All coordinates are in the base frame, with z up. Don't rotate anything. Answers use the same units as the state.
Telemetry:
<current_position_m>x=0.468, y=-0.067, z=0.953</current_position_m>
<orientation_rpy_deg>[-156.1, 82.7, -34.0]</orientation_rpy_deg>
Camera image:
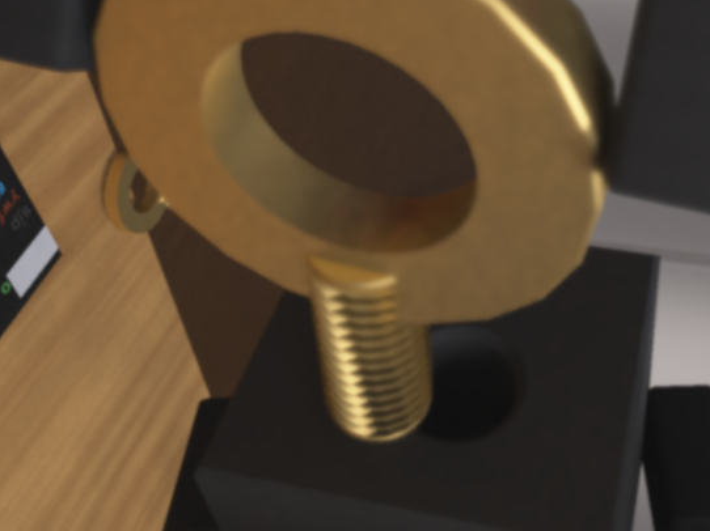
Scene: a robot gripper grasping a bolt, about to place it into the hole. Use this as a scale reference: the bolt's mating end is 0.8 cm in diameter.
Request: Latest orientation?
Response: [-156.1, 82.7, -34.0]
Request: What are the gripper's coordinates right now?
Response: x=0.468, y=-0.067, z=0.953
